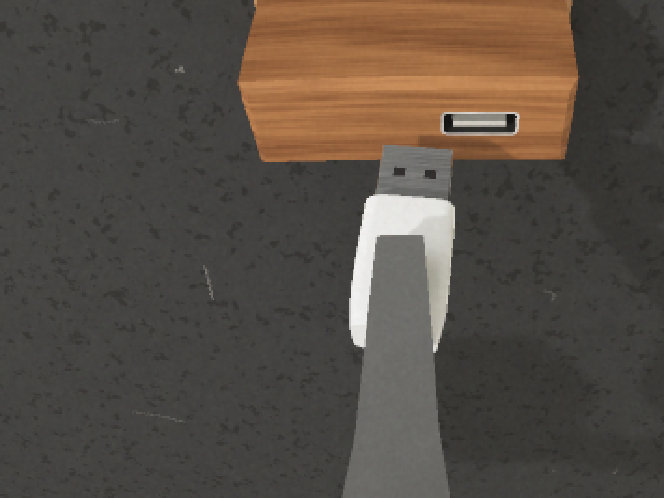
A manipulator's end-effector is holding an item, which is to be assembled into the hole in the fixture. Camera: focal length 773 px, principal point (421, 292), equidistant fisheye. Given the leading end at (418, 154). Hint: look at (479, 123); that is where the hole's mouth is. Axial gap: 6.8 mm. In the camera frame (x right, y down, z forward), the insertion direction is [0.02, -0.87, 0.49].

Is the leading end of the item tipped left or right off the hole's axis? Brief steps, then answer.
Leading end at (418, 154)
10 mm back along its center line: (412, 201)
If it were straight, that would be at (417, 200)
The difference has a component of 5.3 px left
At about 6.04 px/mm, that's 5.3 / 6.04 = 0.9 mm
Its rear end leans asin(0.9 / 10) = 5° that way, so its leading end points right
=> Right
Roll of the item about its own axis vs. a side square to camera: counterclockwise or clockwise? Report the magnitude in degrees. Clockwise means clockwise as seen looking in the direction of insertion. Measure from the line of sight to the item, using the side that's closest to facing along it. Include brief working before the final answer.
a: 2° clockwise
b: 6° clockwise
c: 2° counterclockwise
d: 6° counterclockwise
Across its leading end, its midline runs from (384, 151) to (453, 157)
Square to the camera, that would run from (384, 149) to (453, 159)
So it's rolled about 6° counterclockwise
=> d
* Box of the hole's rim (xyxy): [443, 113, 516, 133]
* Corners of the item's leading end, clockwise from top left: (383, 143), (453, 149), (453, 164), (385, 159)
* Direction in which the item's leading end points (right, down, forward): [0.10, -0.88, 0.45]
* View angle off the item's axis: 53°
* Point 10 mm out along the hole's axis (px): (481, 167)
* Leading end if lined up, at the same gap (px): (480, 152)
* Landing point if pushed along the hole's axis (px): (419, 124)
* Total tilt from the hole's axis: 5°
